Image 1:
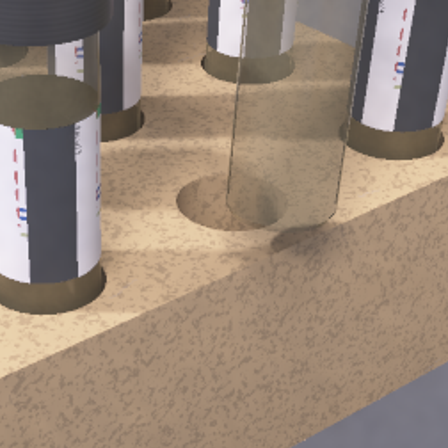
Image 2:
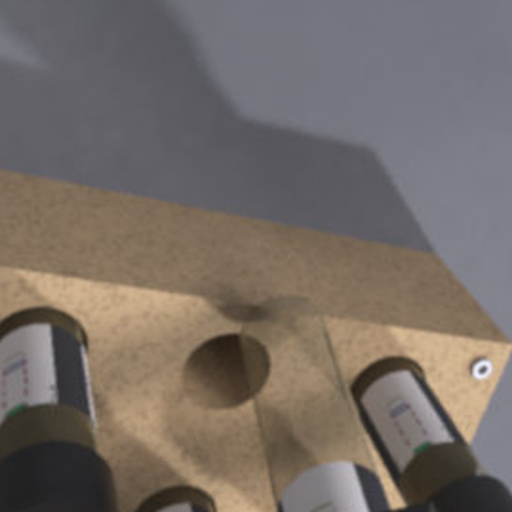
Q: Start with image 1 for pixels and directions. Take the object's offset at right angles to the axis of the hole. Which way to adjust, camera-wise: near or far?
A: Far.
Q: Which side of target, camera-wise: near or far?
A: Near.
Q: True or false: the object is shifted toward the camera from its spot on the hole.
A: True
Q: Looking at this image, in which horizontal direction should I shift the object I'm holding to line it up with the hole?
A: To the left.
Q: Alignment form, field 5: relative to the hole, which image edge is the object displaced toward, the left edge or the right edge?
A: Right edge
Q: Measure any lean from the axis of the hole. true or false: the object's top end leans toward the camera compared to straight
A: false
